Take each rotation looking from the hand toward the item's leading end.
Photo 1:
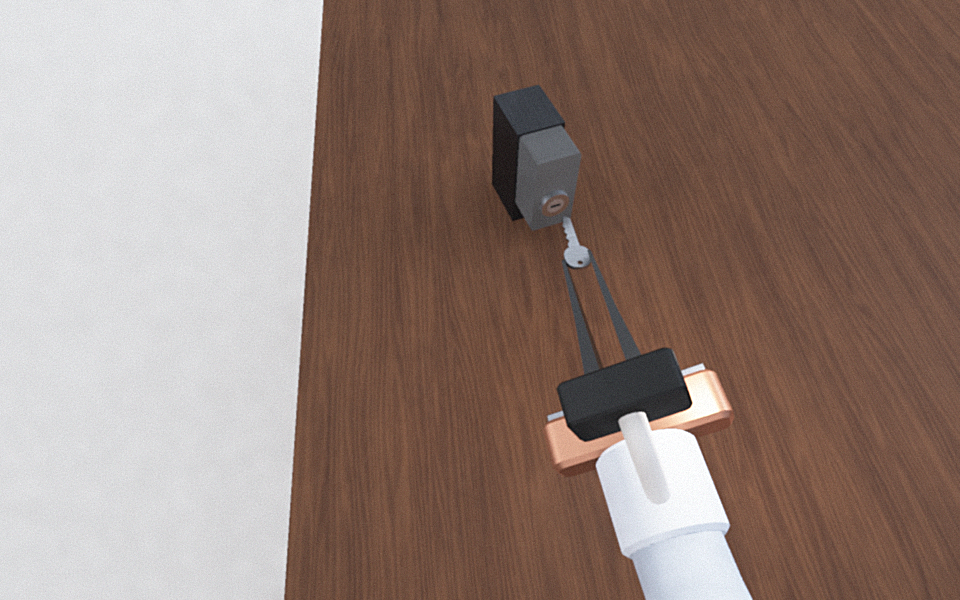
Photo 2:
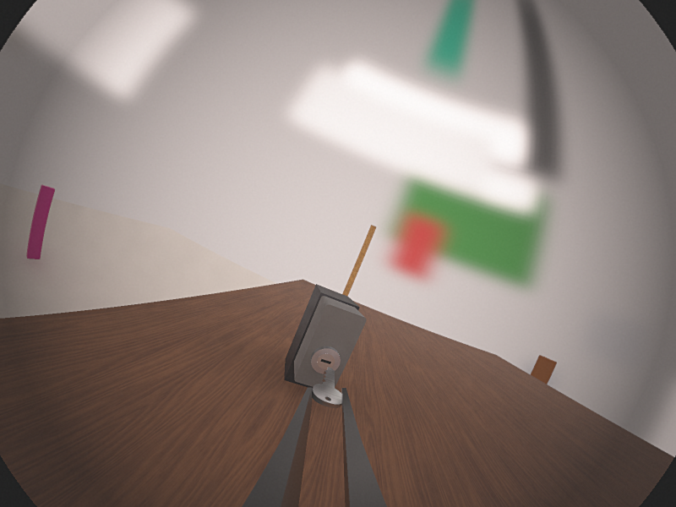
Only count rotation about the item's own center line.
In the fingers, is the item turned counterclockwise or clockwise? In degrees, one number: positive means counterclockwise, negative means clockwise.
-23
